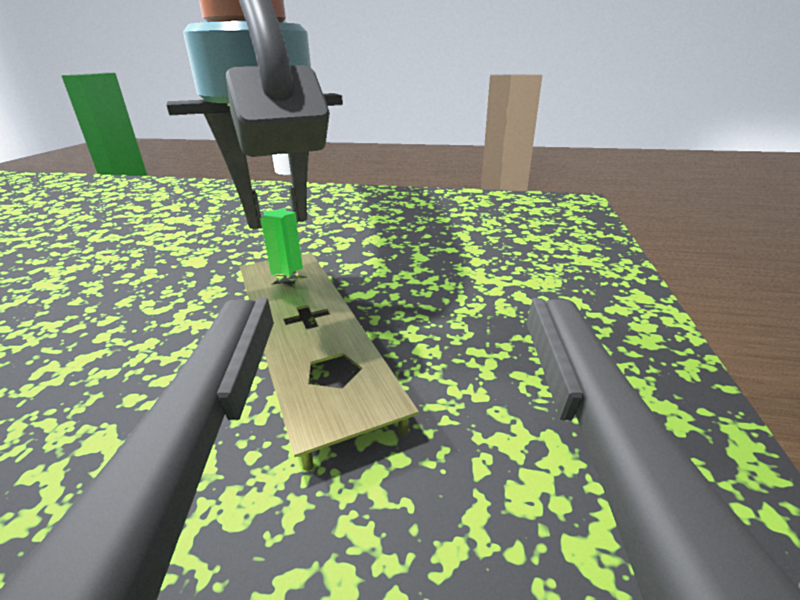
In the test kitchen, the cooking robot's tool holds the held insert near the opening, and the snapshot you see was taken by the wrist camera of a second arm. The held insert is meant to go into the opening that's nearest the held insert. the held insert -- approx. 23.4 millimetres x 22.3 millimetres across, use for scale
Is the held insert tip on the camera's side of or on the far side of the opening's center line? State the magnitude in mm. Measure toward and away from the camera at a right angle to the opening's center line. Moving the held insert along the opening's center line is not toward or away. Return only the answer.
0.2 mm to the far side
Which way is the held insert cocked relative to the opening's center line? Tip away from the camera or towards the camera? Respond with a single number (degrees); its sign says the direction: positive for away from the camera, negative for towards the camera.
0
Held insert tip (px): (286, 269)
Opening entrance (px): (288, 278)
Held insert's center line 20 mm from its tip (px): (282, 244)
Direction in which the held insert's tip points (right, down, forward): [0.01, 0.86, 0.50]
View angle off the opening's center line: 64°
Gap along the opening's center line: 6.9 mm
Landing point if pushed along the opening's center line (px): (287, 278)
